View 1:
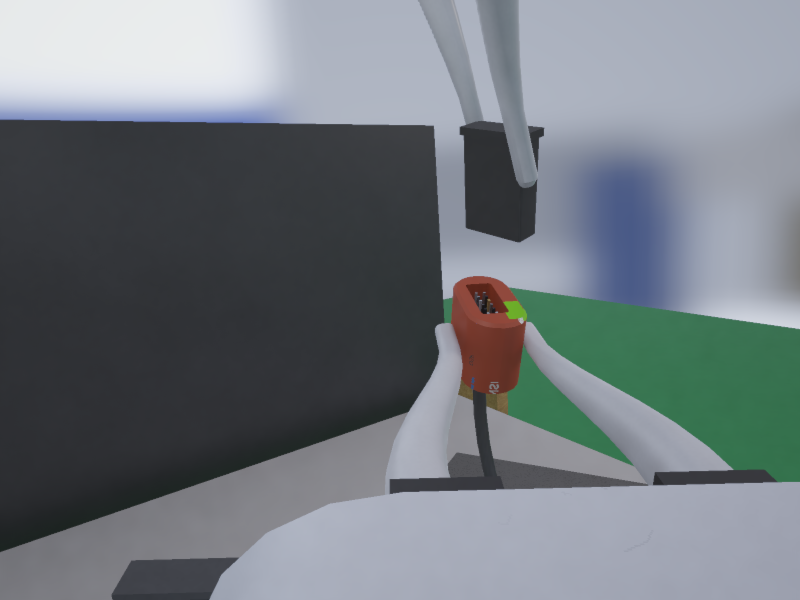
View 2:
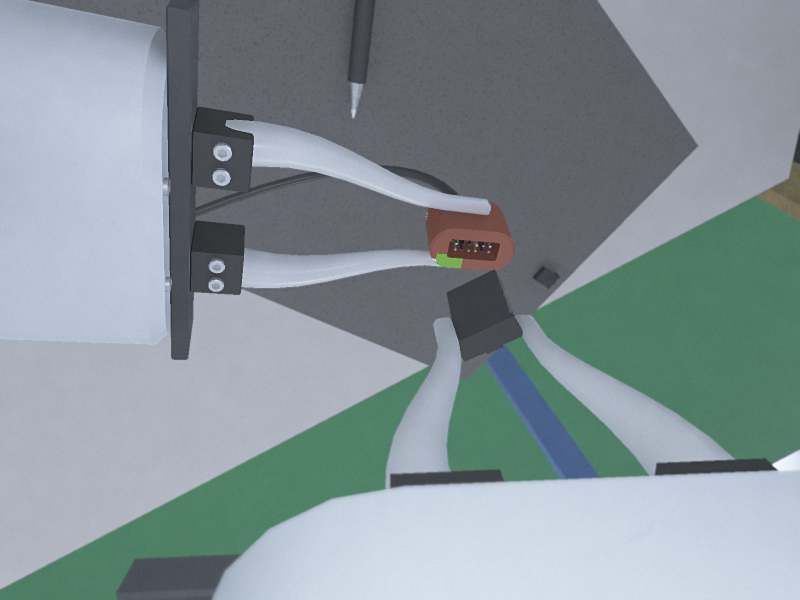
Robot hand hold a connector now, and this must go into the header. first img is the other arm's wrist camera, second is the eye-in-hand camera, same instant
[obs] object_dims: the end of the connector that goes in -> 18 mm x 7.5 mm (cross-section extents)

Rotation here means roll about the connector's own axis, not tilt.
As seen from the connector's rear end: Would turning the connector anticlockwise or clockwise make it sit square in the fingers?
clockwise
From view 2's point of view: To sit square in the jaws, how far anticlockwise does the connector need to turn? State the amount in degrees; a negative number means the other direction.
-28
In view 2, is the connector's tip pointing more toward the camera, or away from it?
away
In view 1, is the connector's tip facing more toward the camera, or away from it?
away
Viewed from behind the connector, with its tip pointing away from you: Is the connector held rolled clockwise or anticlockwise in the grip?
anticlockwise
